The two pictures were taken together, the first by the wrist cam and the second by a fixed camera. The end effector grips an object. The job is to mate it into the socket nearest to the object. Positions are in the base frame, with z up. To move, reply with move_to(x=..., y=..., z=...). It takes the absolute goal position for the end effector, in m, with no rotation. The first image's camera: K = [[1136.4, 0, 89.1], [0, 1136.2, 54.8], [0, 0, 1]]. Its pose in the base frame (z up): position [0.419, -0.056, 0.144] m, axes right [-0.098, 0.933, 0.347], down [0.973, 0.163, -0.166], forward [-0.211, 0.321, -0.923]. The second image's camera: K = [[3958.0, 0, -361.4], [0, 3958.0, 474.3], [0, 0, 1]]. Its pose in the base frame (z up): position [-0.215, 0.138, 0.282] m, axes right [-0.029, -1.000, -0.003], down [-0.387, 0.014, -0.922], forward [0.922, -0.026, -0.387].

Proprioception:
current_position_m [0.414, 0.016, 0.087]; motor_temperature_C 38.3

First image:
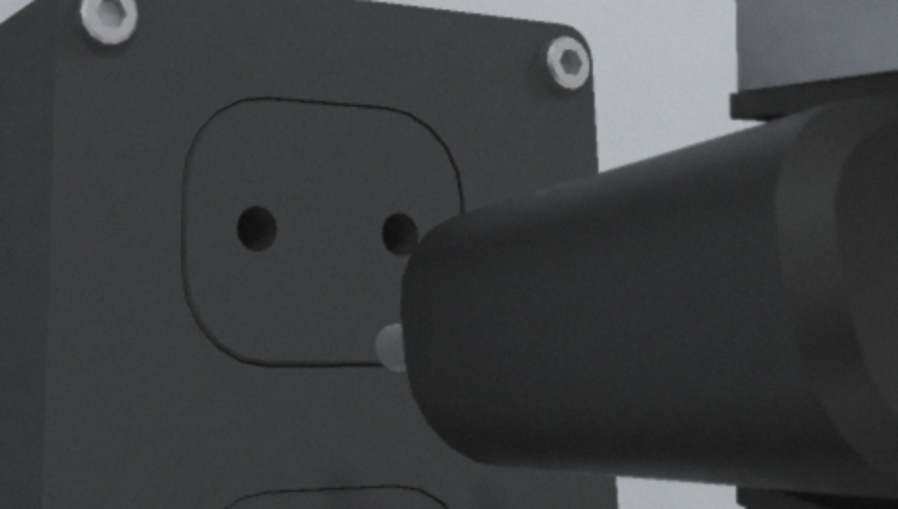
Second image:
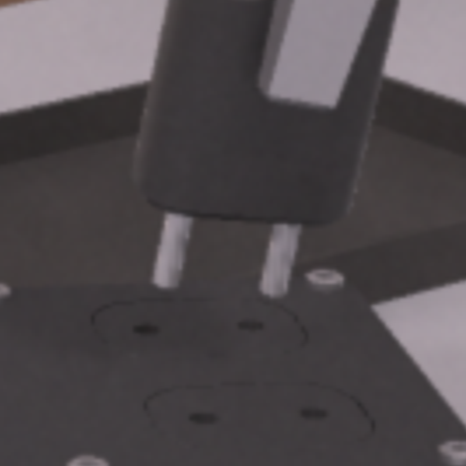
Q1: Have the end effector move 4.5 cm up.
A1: move_to(x=0.414, y=0.016, z=0.132)
